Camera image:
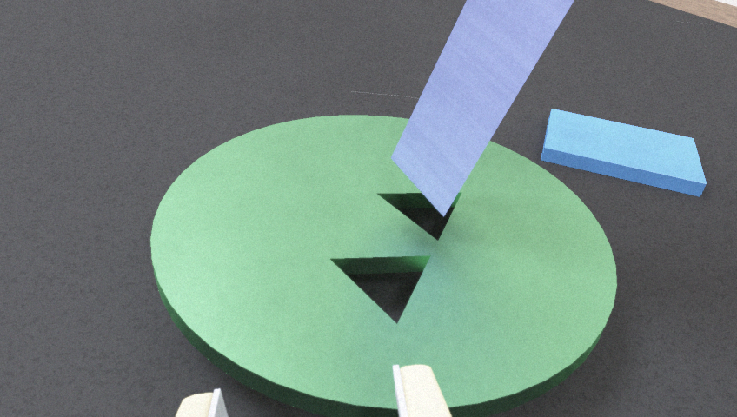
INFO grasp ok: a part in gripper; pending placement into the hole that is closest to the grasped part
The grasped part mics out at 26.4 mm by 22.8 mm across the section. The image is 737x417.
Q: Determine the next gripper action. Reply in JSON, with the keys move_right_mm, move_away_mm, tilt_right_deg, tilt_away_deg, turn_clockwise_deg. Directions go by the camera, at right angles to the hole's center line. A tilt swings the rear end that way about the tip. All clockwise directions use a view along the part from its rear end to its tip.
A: {"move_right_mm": -1.0, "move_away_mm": 1.1, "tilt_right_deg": -16, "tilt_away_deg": 2, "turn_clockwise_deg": -1}
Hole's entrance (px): (425, 207)
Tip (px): (432, 184)
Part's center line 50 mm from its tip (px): (513, 39)
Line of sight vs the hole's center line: 55 deg
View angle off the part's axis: 57 deg
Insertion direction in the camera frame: [-0.08, 0.82, 0.57]
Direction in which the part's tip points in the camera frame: [-0.34, 0.72, 0.60]
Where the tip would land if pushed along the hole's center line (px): (428, 210)
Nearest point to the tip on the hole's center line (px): (429, 181)
